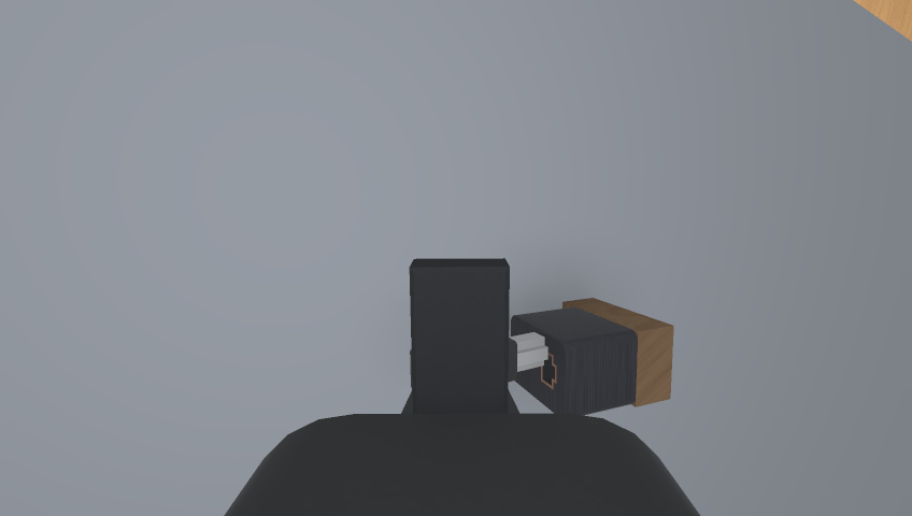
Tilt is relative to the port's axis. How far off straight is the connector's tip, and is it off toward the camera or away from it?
7°, away from the camera
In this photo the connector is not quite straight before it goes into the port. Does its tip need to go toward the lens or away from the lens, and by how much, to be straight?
Toward the lens, 7°
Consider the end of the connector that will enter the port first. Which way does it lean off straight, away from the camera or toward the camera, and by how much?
Away from the camera, 7°
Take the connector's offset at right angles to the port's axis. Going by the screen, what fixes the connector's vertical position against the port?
Bring it lower
